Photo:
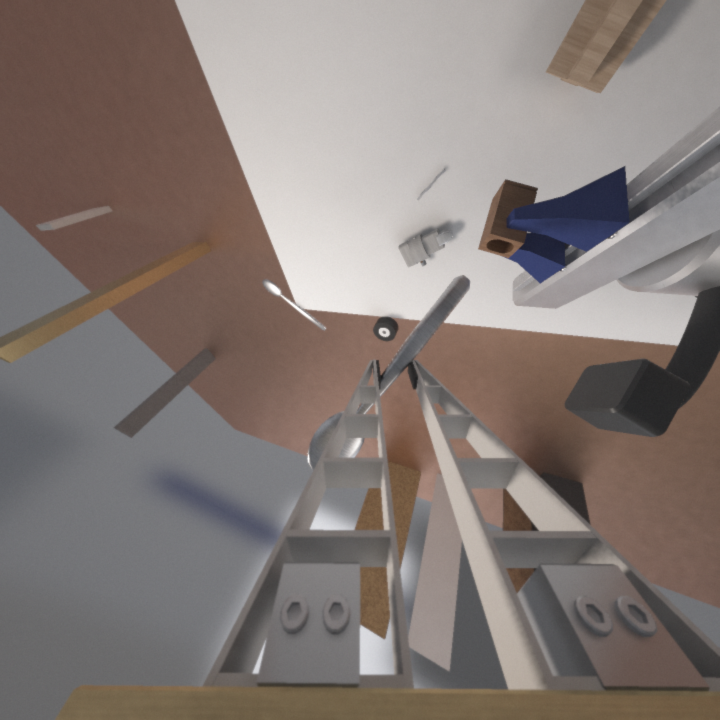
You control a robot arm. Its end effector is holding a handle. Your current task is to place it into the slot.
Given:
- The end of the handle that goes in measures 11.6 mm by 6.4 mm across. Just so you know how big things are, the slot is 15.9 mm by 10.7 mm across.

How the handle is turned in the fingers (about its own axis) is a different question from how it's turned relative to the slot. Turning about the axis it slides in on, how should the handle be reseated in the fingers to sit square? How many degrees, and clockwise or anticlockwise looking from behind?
9 degrees anticlockwise

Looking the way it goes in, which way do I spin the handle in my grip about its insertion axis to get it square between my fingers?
Counterclockwise

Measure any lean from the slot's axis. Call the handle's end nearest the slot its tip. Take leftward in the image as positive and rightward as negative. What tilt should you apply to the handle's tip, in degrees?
20°

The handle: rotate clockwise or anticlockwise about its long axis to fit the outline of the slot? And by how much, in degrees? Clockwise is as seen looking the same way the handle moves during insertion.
anticlockwise, 12°

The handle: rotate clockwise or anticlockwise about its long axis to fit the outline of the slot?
anticlockwise
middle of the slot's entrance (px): (499, 246)
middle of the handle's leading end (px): (465, 278)
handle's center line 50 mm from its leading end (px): (416, 342)
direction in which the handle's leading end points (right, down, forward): [0.62, -0.78, 0.06]
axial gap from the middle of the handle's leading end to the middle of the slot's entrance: 0.027 m
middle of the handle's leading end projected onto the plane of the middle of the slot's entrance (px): (476, 240)
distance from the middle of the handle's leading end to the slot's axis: 0.014 m
